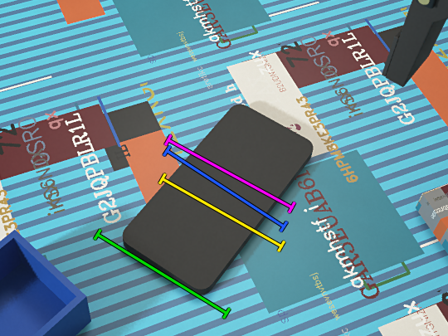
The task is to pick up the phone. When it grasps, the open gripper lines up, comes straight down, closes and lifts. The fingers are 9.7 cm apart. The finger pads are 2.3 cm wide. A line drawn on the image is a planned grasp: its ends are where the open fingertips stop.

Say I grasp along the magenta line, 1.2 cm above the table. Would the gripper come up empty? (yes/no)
yes
